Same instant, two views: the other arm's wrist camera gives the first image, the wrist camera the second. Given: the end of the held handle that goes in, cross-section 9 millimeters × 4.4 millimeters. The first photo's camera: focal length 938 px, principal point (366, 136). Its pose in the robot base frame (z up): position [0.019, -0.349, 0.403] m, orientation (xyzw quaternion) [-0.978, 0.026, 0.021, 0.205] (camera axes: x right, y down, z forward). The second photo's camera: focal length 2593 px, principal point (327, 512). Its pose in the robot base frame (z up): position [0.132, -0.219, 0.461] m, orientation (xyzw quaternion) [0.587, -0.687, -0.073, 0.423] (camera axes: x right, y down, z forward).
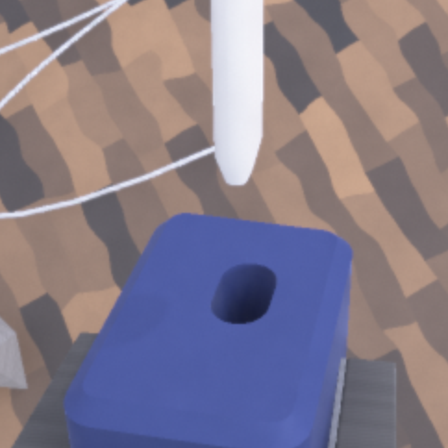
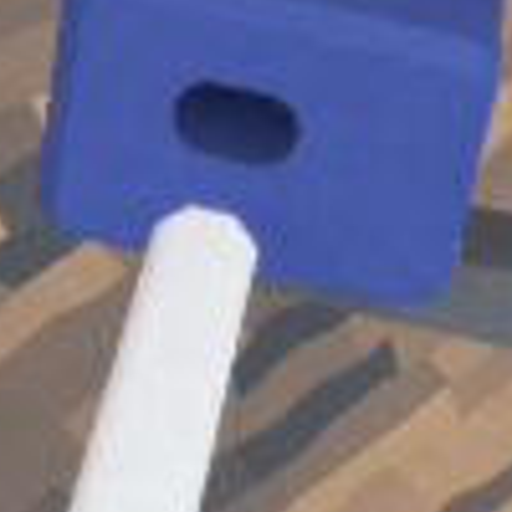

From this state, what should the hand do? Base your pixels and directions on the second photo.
It's lined up and straight, so guide it straight in.
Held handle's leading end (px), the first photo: (239, 172)
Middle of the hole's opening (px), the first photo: (244, 292)
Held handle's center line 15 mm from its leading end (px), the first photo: (238, 61)
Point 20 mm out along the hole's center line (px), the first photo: (242, 163)
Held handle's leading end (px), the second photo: (209, 224)
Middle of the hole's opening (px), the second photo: (235, 124)
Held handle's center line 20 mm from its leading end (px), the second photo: (178, 341)
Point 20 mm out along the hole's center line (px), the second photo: (208, 228)
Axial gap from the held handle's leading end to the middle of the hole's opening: 18.6 mm
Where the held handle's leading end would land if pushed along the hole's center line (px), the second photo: (234, 129)
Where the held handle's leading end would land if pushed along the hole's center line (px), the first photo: (241, 292)
